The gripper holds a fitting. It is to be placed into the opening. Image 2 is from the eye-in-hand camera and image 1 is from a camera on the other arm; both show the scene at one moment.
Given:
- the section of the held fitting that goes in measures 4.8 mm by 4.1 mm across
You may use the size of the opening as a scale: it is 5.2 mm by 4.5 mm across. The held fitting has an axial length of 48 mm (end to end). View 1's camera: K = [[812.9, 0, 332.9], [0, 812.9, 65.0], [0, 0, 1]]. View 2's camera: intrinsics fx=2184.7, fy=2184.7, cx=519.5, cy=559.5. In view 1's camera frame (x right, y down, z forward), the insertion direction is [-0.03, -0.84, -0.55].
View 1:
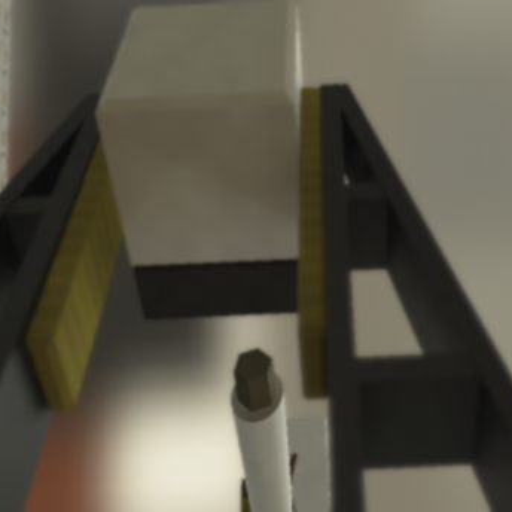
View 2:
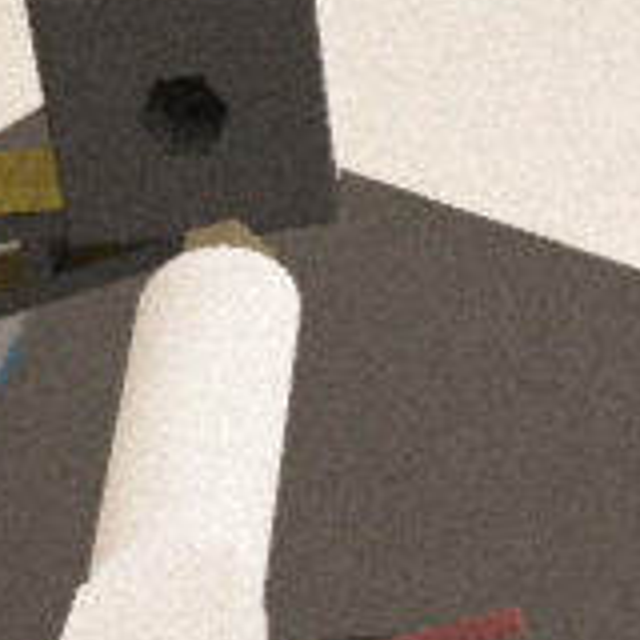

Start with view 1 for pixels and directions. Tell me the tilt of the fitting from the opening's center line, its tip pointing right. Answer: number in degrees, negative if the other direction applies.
0

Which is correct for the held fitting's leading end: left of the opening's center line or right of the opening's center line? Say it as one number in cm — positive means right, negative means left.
0.04

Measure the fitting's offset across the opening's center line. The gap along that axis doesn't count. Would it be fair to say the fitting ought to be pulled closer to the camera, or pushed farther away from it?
pulled

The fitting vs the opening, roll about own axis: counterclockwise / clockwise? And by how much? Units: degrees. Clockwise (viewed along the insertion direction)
counterclockwise, 12 degrees
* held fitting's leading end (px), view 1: [252, 363]
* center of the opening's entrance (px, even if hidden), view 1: [234, 255]
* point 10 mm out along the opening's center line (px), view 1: [243, 324]
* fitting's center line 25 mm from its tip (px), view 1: [269, 486]
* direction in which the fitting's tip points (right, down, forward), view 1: [-0.03, -0.84, -0.54]
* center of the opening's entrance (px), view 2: [184, 116]
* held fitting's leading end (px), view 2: [226, 262]
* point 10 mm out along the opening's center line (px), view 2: [170, 181]
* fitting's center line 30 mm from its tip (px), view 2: [174, 594]
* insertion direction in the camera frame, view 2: [-0.06, -0.51, 0.86]
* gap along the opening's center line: 2.11 cm
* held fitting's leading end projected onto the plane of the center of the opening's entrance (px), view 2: [246, 113]
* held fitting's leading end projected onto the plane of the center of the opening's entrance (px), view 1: [235, 230]

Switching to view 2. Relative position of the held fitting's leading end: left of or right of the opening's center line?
right
